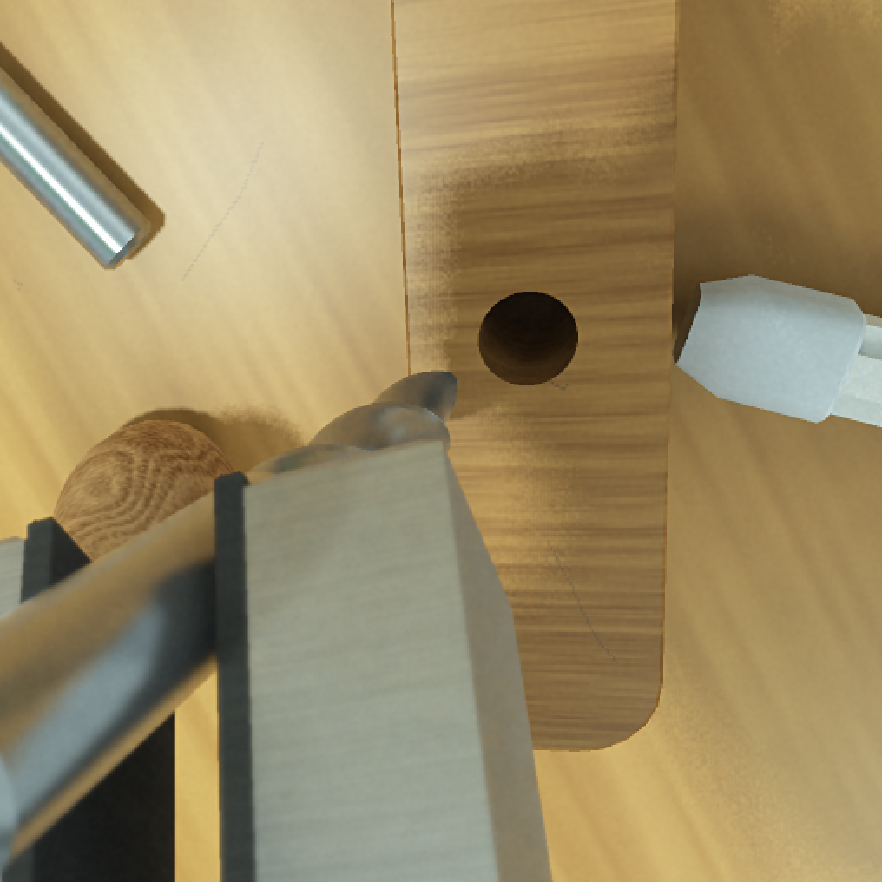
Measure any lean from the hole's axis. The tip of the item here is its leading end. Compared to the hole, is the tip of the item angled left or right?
Right.
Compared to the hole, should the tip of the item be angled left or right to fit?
Left.
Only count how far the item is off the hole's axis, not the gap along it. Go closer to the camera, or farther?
Closer.
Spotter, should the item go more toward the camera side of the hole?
Yes
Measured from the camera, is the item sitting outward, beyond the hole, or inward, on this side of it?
Outward
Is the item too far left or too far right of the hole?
left
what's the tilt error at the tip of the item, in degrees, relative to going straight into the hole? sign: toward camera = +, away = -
-6.6°
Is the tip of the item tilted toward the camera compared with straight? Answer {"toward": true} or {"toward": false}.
{"toward": false}
